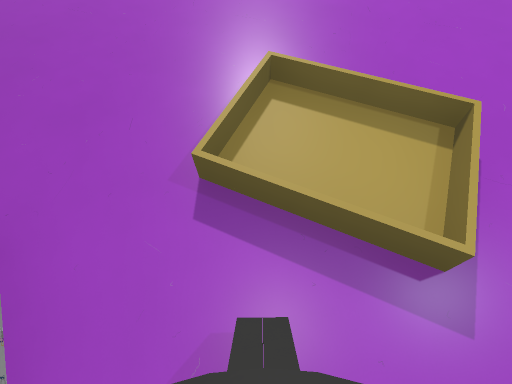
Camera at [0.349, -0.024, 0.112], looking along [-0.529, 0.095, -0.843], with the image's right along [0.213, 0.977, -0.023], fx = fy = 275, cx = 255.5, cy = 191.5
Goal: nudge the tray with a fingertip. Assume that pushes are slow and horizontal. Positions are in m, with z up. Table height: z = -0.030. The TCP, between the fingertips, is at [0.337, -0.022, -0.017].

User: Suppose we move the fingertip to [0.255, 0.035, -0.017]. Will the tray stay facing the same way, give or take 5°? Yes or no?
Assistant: Yes

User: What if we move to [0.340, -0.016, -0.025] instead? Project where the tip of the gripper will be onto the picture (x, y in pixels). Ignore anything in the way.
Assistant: [277, 339]

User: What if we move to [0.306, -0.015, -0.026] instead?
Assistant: [261, 264]

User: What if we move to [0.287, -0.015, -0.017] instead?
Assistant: [253, 224]
